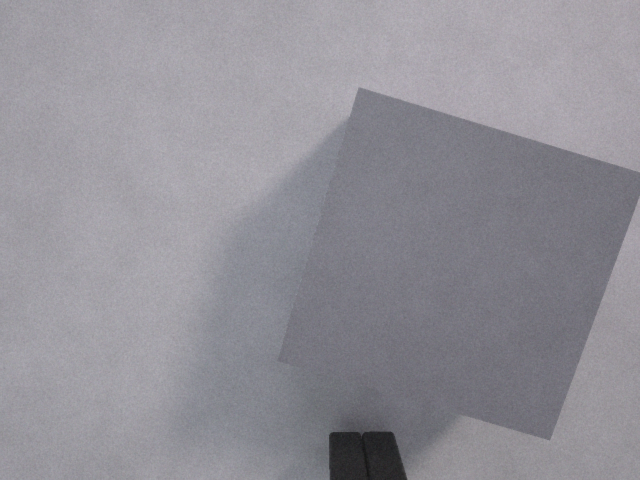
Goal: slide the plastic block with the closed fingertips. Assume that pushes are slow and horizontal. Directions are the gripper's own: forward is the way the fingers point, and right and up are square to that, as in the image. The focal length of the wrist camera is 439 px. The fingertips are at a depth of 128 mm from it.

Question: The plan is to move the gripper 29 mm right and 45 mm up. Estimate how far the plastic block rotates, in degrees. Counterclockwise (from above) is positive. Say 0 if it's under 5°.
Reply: 25

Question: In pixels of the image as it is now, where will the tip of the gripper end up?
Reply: (463, 306)

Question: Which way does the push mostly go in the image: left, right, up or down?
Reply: up

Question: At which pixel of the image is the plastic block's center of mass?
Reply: (438, 260)

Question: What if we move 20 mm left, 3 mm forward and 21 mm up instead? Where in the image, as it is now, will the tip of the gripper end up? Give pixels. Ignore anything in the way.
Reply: (291, 386)
